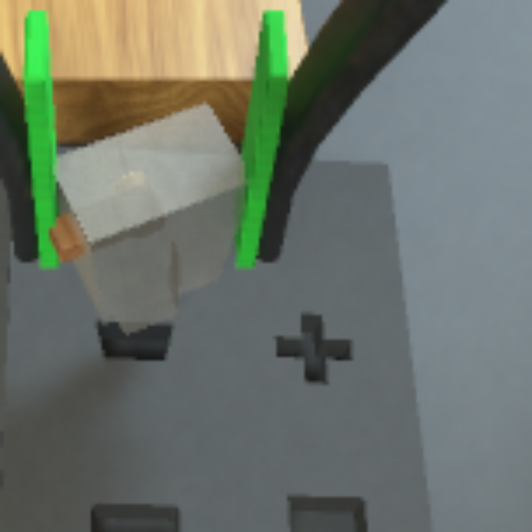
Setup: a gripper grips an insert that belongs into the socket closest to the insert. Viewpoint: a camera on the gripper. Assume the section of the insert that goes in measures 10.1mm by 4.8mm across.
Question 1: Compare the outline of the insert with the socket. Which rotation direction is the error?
Counterclockwise

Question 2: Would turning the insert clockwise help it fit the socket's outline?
Yes.

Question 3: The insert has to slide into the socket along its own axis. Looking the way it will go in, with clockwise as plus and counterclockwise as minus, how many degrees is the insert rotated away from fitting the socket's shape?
-24.2°

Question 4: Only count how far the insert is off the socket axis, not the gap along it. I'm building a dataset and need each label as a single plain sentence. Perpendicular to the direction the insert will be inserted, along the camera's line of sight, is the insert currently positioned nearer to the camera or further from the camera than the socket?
It is positioned further from the camera.

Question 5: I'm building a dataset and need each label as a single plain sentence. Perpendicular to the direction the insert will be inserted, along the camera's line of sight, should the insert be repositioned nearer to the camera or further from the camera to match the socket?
It should be repositioned nearer to the camera.

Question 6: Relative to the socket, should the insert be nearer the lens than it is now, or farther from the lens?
Nearer

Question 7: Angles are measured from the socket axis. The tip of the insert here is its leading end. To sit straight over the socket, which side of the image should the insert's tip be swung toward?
Left

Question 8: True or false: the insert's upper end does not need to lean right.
false

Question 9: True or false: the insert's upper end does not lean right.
true
